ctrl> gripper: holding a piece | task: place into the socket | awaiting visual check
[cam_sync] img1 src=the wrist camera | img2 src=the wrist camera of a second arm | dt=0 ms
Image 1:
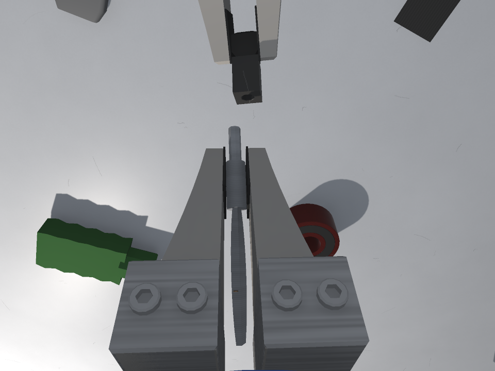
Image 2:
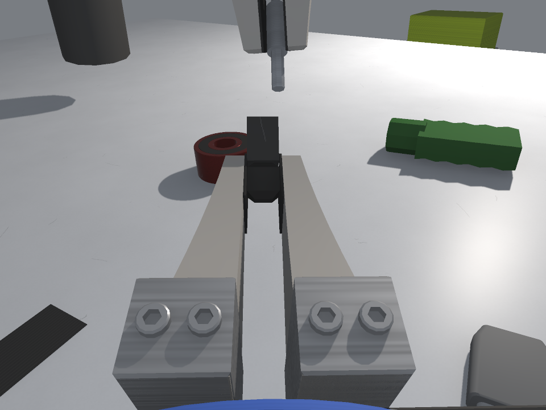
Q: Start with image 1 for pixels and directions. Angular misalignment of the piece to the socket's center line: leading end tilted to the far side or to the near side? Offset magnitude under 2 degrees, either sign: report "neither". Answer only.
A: neither
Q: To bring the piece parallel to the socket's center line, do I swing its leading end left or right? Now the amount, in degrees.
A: 0 degrees
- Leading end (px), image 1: x=234, y=128
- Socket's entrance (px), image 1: x=248, y=97
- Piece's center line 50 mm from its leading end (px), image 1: x=239, y=281
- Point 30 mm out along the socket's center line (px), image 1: x=251, y=182
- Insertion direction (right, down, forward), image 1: [-0.03, -0.97, 0.22]
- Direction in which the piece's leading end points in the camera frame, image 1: [-0.04, -0.97, 0.25]
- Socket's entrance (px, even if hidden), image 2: x=262, y=122
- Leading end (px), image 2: x=278, y=89
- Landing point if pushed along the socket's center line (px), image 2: x=279, y=122
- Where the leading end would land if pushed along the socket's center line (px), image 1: x=233, y=98
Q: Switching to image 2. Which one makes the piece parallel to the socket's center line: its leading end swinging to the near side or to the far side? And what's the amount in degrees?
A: Near side, 1 degree
